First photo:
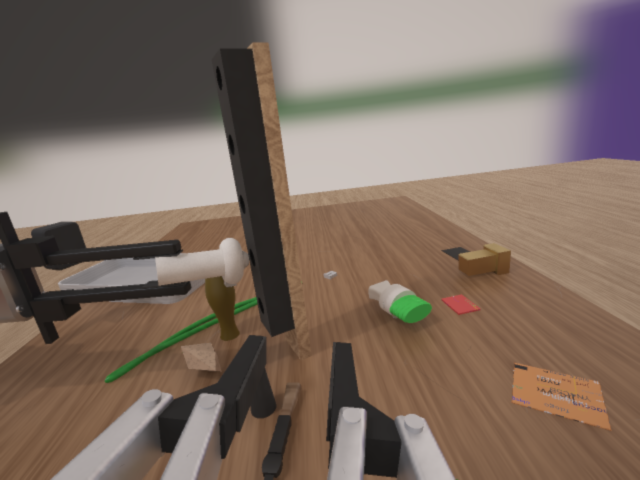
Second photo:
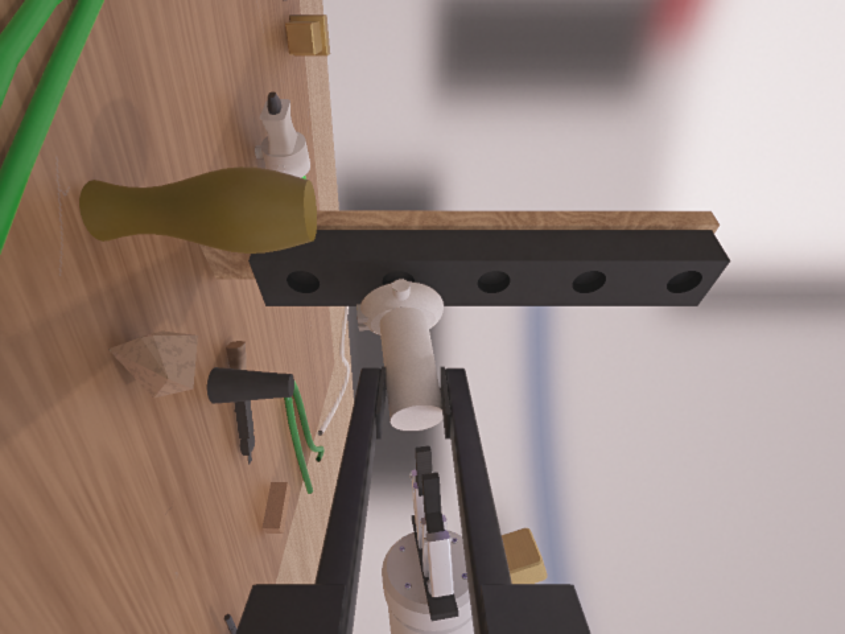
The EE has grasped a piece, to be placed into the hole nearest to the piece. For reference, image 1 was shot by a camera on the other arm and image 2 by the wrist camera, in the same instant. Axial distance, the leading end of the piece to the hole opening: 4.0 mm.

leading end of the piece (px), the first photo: (247, 258)
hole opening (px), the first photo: (252, 257)
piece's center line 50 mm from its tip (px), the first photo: (180, 268)
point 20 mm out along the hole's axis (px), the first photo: (227, 264)
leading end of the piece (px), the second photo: (398, 288)
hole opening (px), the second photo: (398, 282)
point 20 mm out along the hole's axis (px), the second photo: (397, 315)
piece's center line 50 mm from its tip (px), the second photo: (412, 382)
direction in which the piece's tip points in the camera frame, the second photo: [-0.13, -0.78, 0.61]
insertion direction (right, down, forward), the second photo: [0.00, -0.79, 0.62]
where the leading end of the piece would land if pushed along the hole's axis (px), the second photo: (398, 282)
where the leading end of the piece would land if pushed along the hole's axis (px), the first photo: (252, 257)
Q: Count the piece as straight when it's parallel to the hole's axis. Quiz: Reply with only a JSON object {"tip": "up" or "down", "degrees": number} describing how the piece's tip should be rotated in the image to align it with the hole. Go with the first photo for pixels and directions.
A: {"tip": "up", "degrees": 6.8}
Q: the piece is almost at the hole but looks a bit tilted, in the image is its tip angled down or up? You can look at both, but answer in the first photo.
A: its tip is angled down.
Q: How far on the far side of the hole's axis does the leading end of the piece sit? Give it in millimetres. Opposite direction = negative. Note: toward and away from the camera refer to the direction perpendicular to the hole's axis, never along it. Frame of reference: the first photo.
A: 0
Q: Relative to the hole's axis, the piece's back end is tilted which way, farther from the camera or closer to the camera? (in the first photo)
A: closer
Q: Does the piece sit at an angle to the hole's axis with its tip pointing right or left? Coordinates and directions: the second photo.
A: left
